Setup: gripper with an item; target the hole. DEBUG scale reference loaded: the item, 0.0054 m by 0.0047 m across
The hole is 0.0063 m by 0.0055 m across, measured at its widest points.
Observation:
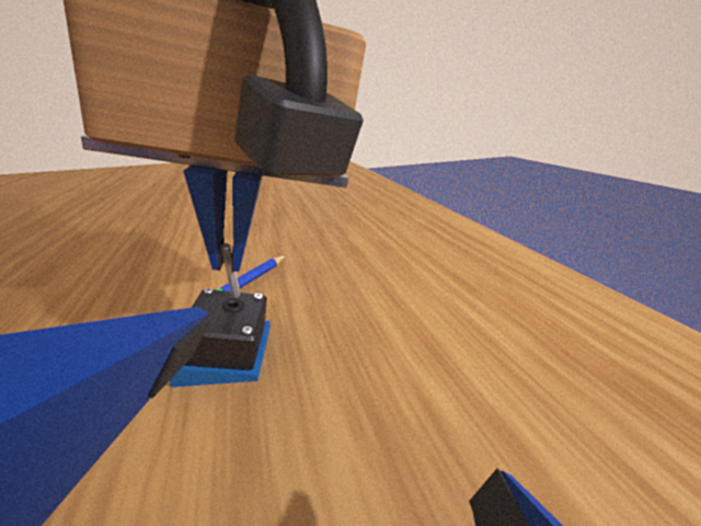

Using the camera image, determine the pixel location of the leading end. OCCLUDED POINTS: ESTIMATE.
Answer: [236, 294]
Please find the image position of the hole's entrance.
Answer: [233, 304]
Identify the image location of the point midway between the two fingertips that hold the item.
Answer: [227, 266]
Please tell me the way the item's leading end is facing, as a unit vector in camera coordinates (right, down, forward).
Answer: [-0.12, 0.69, 0.71]
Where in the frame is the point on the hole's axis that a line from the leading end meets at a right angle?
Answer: [233, 301]
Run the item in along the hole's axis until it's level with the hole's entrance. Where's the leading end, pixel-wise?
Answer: [235, 297]
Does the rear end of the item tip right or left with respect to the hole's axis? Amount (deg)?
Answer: left, 9°
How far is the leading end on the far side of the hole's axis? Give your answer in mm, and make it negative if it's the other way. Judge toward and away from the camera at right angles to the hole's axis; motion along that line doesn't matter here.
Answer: 6.9
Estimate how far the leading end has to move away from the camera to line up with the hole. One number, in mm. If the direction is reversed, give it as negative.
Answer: -6.9
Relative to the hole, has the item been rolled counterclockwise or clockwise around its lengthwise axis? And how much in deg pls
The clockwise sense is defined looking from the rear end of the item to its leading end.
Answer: Can't tell exactly from this view: somewhere between 13° clockwise and 38° counterclockwise. A closer look or another angle would help.
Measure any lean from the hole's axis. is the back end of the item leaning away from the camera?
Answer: no
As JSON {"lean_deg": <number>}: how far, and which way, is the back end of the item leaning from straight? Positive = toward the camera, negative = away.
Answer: {"lean_deg": 18}
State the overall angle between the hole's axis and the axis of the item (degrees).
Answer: 20°
